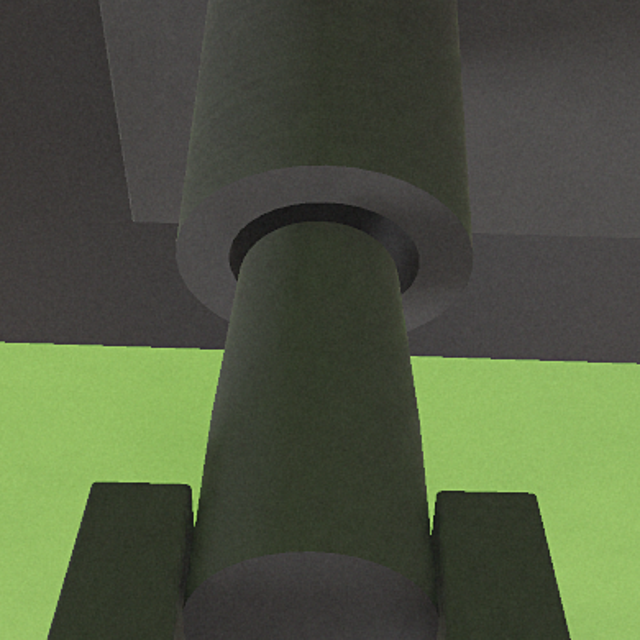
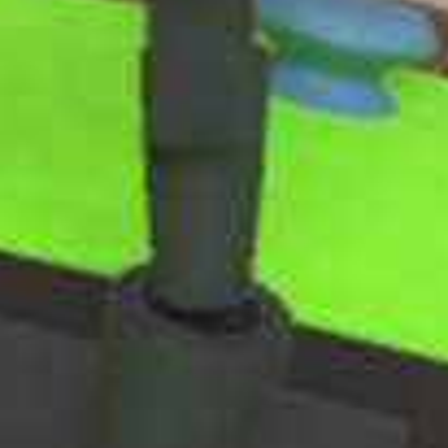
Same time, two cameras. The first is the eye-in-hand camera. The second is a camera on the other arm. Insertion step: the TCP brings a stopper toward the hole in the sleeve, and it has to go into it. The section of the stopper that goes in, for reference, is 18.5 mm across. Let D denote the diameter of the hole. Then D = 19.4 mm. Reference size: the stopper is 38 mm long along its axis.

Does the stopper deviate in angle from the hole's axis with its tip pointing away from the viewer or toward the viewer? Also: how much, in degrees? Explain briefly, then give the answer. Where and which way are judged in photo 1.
If it were straight, the stopper would be seen about 54° from end-on
It's seen about 43° from end-on
Its rear end leans 54 - 43 = 11° toward the viewer, so its tip points away from the viewer
Final answer: 11° away

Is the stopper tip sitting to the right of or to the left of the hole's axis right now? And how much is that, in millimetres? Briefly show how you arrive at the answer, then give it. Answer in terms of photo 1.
Tip at (318, 281), hole at (324, 262)
Gap along the axis ≈ 3.0 mm
Pushed straight in, it lands at (319, 257)
Its miss has a component of 4.7 px to the left
Scale that way ≈ 9.86 px/mm
Offset = 4.7 / 9.86 = 0.5 mm
Final answer: 0.5 mm left

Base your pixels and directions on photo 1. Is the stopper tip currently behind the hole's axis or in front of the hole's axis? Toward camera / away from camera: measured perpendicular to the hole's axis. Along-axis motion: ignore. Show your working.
Photo 1: tip at (318, 281), hole at (324, 262)
Photo 2: tip at (201, 287), hole at (203, 303)
Let g be the gap along the axis, d the offset away from photo 1's camera, and s the offset to the right in photo 1
s ≈ -0.5 mm
In photo 1 it looks 1.9 mm out along the axis: 0.8 g + 0.6 d = 1.9
In photo 2 it looks -0.9 mm across the axis (right is positive): 1.0 d + 0.02 s = -0.9
Solving: g = 3.0 mm, d = -0.9 mm
Final answer: in front

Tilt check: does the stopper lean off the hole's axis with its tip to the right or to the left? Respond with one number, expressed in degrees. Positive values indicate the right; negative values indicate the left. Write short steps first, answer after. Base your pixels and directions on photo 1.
Tip at (318, 281)
30 mm back along its center line: (312, 538)
If it were straight, that would be at (308, 573)
The difference has a component of 3.2 px to the right
At about 12.17 px/mm, that's 3.2 / 12.17 = 0.3 mm
Its rear end leans asin(0.3 / 30) = 1° that way, so its tip points to the left
Final answer: -1
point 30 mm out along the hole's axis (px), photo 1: (314, 544)
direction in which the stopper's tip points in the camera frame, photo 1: [0.02, -0.61, 0.79]
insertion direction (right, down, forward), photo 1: [0.03, -0.74, 0.67]
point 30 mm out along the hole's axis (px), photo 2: (243, 129)
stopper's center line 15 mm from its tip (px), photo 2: (203, 198)
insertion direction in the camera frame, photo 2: [-0.14, 0.83, 0.54]
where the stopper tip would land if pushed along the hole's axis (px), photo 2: (198, 303)

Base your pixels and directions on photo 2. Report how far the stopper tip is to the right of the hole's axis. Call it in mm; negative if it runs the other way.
-0.9
